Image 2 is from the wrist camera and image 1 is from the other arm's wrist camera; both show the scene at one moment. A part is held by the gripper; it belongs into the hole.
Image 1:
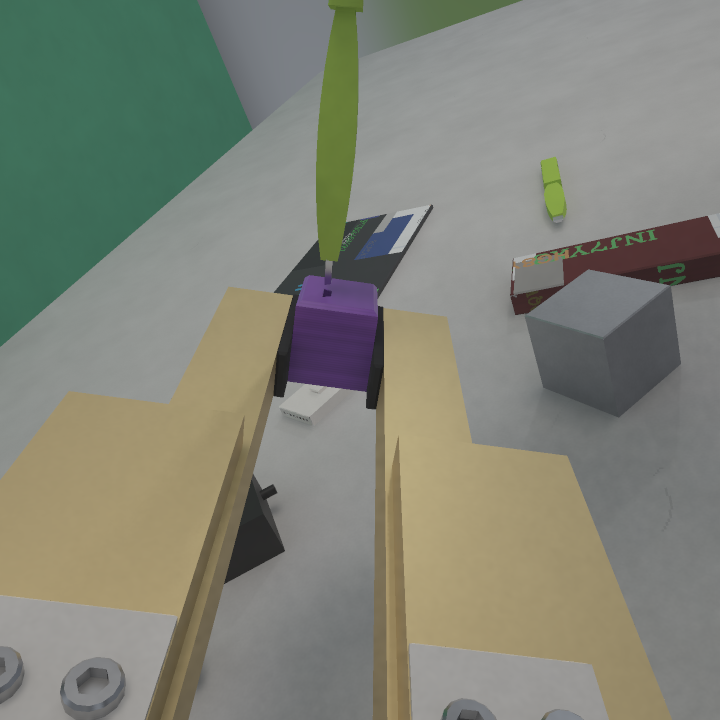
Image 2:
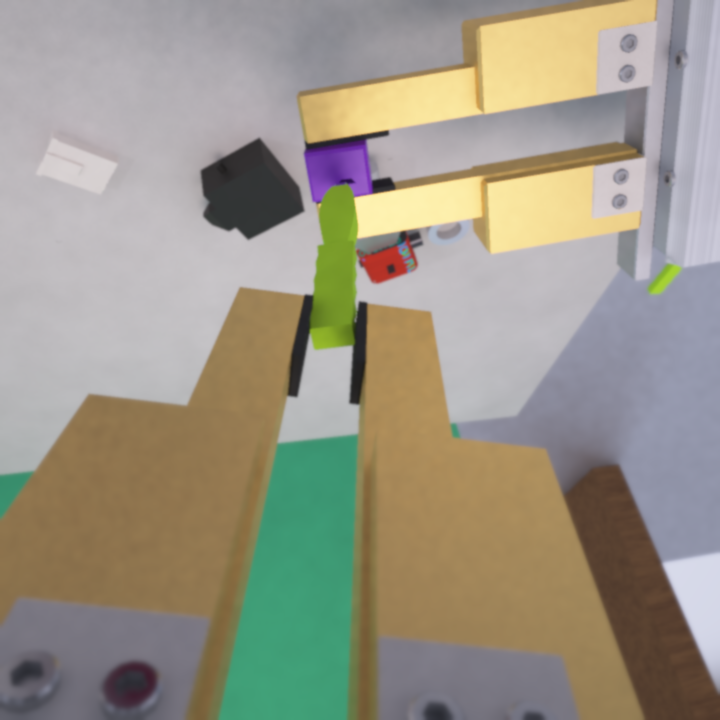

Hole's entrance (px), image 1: (327, 293)
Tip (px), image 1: (328, 281)
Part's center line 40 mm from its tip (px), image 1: (343, 51)
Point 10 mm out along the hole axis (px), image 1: (333, 241)
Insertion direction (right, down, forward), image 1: [-0.14, 0.91, 0.38]
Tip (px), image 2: (341, 184)
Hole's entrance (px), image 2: (346, 181)
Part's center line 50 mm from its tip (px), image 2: (336, 259)
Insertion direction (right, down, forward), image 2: [0.01, -0.52, 0.85]
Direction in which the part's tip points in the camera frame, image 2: [0.00, -0.57, 0.82]
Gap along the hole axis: 2 mm
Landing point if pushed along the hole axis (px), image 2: (341, 182)
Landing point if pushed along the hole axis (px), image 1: (327, 290)
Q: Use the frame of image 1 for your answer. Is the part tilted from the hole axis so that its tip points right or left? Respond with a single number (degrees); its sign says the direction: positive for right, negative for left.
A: 3
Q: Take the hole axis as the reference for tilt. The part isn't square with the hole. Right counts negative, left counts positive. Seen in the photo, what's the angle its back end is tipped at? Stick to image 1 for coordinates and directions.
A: 3°
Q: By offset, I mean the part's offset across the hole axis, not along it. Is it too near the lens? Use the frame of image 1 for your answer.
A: No
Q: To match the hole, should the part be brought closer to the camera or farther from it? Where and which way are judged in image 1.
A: Closer
